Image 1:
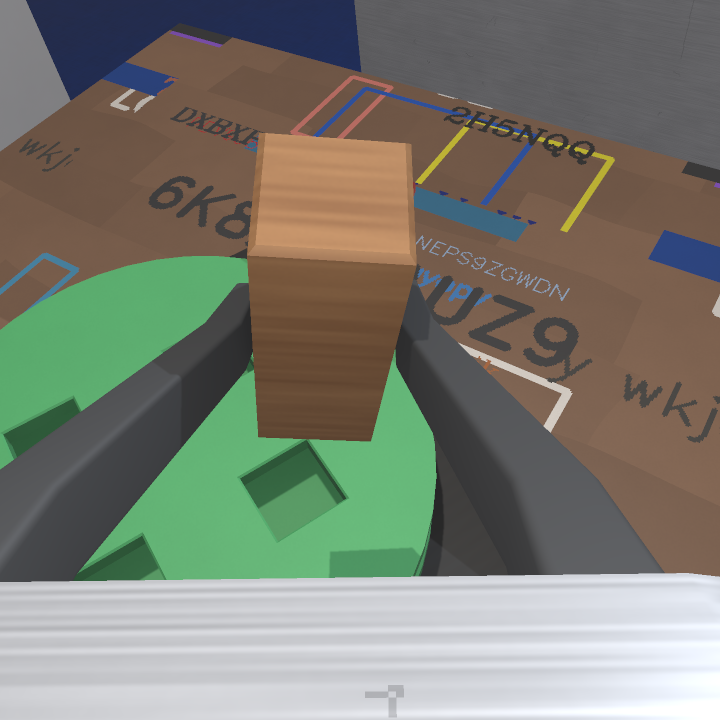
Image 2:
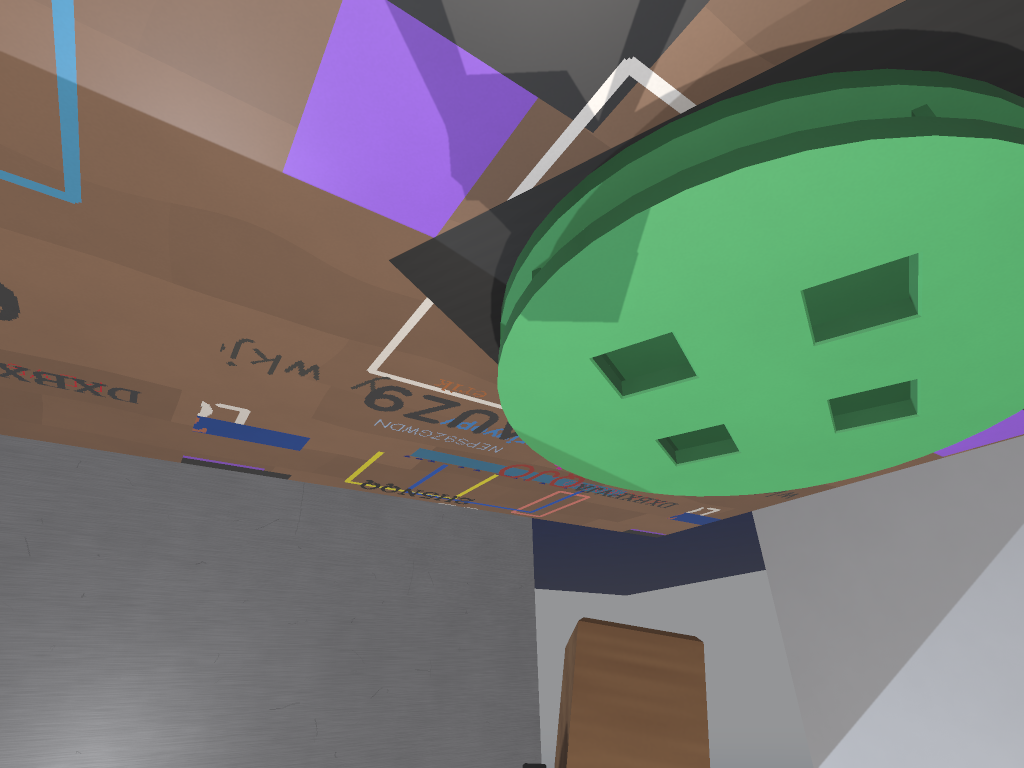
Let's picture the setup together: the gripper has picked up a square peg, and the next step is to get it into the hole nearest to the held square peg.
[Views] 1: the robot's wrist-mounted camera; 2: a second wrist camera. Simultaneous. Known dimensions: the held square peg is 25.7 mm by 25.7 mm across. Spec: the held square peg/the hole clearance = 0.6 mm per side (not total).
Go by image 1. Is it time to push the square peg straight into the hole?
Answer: Not yet. Tilt the square peg's rear end 6 degrees to the left and 5 degrees away from the viewer, pivoting on its tip. Turn it 33 degrees anticlockwise, as seen from its rear end. Shift the square peg 12.4 mm to the left and 16.1 mm away from the viewer. Then slide it straight in.
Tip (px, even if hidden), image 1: (316, 391)
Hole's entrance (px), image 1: (292, 487)
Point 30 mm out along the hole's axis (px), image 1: (281, 448)
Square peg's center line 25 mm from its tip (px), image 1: (321, 337)
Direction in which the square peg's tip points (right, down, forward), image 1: [-0.10, 0.50, 0.86]
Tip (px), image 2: (628, 639)
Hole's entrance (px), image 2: (645, 368)
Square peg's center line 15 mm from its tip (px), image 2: (626, 715)
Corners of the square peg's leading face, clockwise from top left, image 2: (583, 617), (695, 636), (666, 658), (571, 641)
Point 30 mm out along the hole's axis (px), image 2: (655, 448)
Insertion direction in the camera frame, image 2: [0.03, -0.83, 0.56]
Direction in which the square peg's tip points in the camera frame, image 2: [0.15, -0.78, 0.60]
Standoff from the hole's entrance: 85.7 mm
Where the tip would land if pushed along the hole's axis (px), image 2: (604, 342)
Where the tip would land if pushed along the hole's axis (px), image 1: (337, 522)
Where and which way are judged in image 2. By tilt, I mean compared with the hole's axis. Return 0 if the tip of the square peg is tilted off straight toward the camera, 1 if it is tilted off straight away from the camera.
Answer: 1
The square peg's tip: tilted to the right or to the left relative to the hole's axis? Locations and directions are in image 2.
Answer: Right
